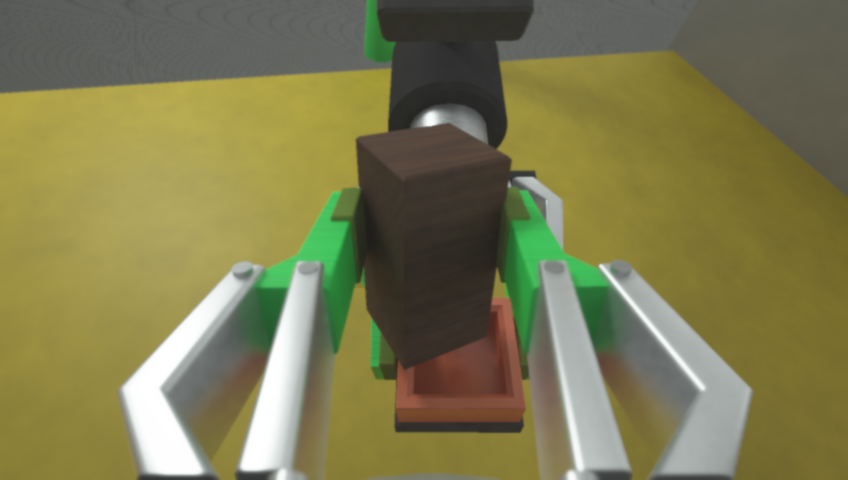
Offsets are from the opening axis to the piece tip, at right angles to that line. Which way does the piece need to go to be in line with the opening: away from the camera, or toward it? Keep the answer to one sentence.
It needs to go toward the camera.
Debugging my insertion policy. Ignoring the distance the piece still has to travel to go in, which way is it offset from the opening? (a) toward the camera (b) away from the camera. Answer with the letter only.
b
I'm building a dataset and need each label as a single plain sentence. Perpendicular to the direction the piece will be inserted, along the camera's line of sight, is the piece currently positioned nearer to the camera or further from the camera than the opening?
It is positioned further from the camera.
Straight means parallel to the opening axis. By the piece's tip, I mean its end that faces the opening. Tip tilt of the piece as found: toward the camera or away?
As found, the tip is tilted 18° toward the camera.
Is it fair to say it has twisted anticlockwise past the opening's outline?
Yes
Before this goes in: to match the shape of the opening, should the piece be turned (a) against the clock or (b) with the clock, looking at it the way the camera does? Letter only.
b
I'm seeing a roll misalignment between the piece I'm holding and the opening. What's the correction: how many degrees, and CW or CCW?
28° CW
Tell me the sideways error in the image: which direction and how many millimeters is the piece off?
Left, 13 mm
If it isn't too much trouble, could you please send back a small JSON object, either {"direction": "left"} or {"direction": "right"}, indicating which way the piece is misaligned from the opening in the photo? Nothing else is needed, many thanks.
{"direction": "left"}
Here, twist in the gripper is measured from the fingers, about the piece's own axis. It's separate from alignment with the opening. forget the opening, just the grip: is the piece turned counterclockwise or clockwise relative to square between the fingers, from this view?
counterclockwise
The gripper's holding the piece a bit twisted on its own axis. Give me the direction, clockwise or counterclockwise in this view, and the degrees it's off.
Counterclockwise, 29°
